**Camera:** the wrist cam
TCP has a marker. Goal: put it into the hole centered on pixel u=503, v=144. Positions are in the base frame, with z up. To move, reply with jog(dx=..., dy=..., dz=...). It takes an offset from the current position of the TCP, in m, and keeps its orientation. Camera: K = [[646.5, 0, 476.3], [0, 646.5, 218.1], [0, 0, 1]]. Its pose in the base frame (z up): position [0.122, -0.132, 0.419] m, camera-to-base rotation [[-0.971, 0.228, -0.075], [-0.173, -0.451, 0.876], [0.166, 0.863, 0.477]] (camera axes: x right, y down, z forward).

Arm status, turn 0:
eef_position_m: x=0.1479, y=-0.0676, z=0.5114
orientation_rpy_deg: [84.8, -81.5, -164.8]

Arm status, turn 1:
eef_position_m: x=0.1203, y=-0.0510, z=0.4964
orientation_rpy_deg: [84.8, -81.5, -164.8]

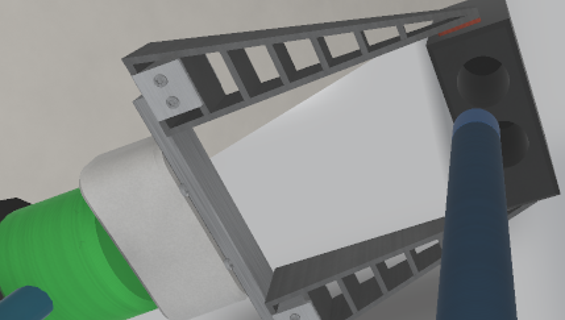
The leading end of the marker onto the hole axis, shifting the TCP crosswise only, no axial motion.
jog(dx=-0.0079, dy=-0.0016, dz=0.0153)
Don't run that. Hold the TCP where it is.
jog(dx=0.0000, dy=0.0000, dz=0.0000)
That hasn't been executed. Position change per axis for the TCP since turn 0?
x=-0.0276, y=0.0166, z=-0.0150
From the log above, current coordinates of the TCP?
x=0.1203, y=-0.0510, z=0.4964
